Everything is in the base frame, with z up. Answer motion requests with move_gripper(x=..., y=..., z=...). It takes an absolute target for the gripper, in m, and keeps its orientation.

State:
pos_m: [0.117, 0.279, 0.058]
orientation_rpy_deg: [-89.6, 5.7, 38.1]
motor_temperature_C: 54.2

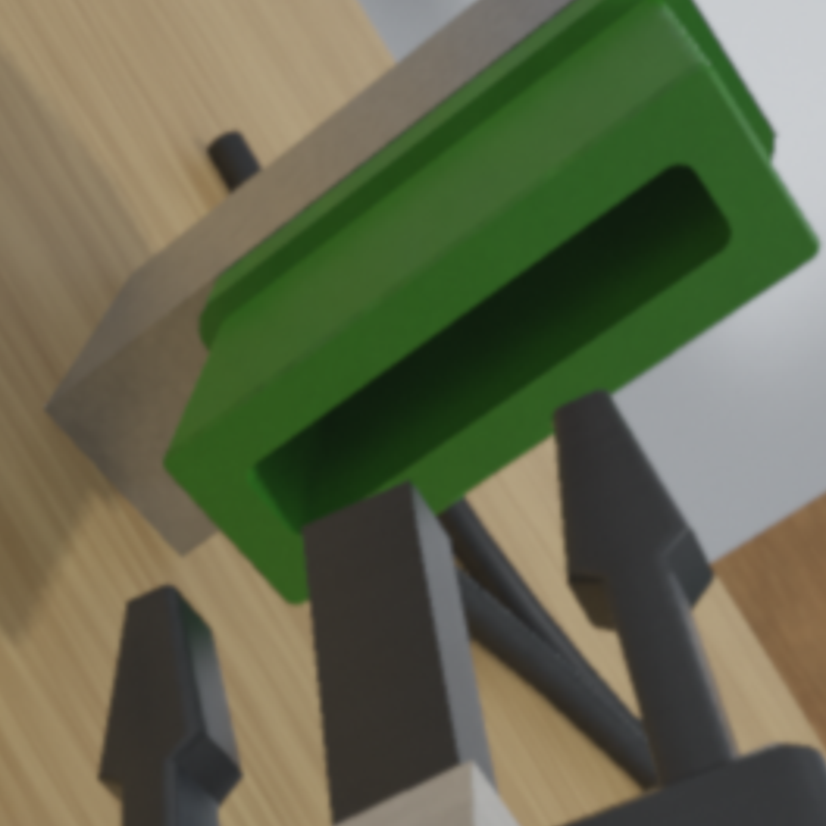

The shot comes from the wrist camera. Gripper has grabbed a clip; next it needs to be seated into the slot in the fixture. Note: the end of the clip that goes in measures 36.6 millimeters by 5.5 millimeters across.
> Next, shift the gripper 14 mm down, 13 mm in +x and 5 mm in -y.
move_gripper(x=0.130, y=0.274, z=0.044)
